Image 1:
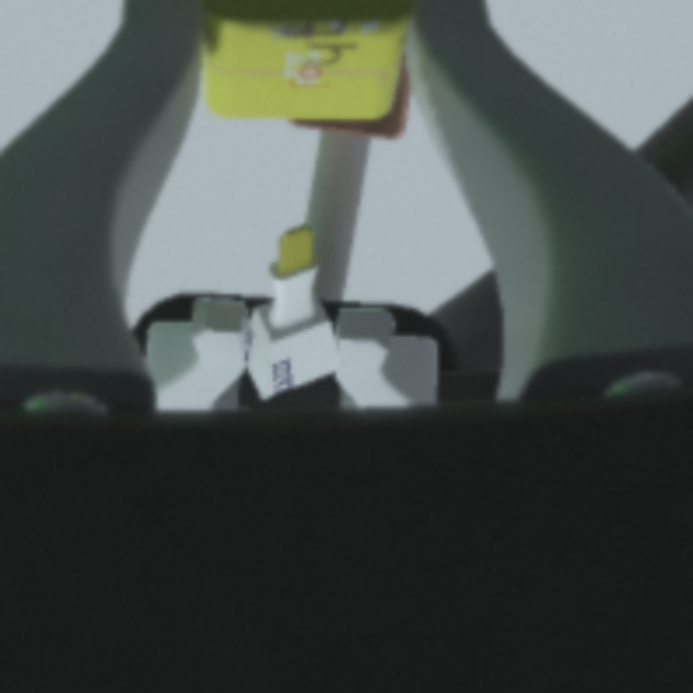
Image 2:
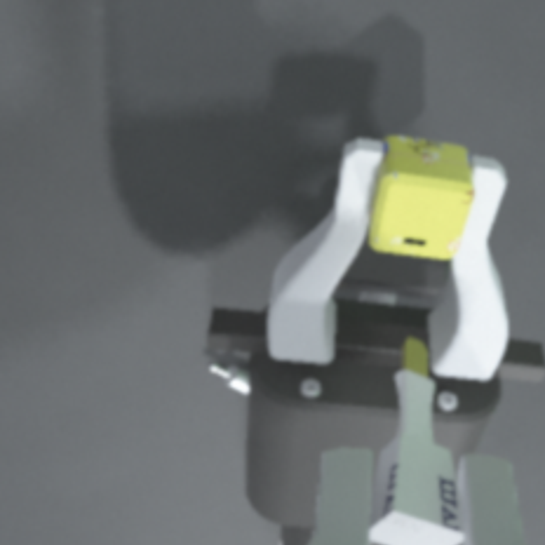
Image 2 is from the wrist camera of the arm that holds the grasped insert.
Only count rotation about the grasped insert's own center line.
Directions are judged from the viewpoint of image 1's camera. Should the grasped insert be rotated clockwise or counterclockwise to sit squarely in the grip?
clockwise
